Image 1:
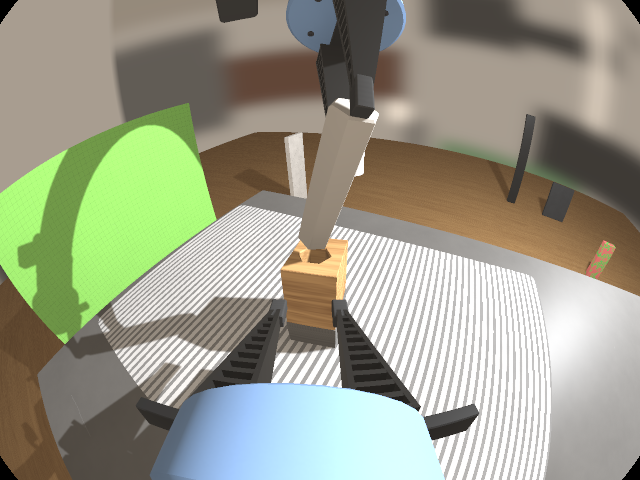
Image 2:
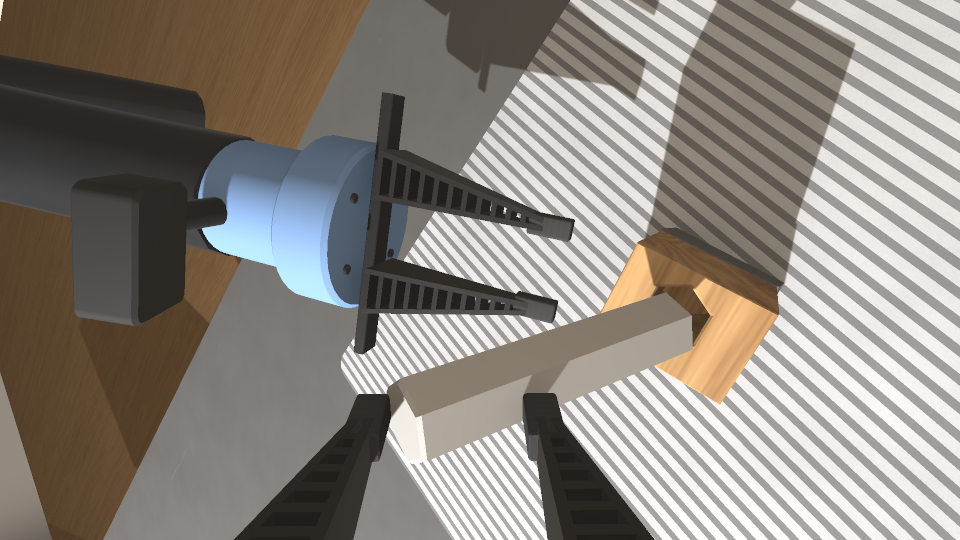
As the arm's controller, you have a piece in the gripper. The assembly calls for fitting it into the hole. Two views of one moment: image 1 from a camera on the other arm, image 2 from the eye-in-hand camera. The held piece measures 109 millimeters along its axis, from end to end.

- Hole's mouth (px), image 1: (314,254)
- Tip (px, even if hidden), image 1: (314,237)
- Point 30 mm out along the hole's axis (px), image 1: (313,220)
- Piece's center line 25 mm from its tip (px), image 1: (320,217)
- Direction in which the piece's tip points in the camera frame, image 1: [-0.19, 0.55, 0.81]
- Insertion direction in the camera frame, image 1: [0.01, 0.89, 0.46]
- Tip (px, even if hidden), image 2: (668,324)
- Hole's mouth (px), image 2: (674,315)
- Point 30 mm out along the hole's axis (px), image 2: (661,334)
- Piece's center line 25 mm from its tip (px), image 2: (621,342)
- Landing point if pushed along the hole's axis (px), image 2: (674,315)
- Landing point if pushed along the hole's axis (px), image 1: (314,254)
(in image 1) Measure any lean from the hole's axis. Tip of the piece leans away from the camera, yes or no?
Yes
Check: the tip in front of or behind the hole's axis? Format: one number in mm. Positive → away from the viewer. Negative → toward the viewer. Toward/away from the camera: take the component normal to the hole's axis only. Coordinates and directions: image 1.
0.2
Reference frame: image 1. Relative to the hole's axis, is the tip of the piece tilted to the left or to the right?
Left
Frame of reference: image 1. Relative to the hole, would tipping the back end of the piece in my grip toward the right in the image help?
No
